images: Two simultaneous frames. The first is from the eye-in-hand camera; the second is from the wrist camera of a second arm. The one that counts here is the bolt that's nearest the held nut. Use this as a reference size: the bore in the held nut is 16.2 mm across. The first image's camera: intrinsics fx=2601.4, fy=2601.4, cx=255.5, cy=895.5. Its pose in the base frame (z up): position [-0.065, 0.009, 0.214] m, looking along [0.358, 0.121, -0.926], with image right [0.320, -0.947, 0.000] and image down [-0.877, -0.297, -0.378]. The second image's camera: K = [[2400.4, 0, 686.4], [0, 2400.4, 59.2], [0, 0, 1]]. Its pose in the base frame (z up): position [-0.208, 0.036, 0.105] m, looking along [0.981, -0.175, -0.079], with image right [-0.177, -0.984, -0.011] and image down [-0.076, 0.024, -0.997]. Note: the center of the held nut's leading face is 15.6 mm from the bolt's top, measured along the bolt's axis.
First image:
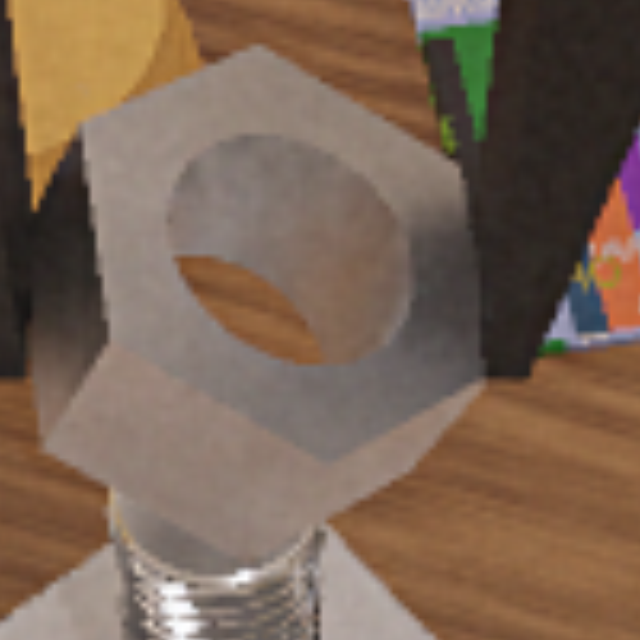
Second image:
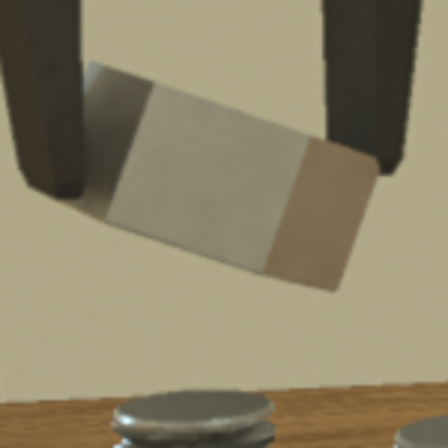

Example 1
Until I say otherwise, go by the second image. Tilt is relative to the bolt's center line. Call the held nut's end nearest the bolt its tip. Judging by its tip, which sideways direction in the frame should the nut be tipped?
Right
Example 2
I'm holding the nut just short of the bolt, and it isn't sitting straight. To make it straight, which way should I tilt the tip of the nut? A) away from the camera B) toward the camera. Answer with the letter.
A
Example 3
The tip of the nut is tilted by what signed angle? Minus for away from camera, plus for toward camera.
+5°
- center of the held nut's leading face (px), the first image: (213, 362)
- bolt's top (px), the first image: (217, 487)
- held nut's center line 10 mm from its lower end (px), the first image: (270, 280)
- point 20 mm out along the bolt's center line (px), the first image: (212, 323)
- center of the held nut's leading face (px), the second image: (189, 244)
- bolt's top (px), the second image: (194, 405)
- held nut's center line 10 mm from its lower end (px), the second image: (225, 146)
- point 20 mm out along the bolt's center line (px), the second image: (188, 199)
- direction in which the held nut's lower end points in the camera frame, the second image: [-0.32, 0.94, -0.09]
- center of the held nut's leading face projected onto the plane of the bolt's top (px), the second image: (194, 405)
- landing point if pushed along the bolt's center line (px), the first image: (217, 487)
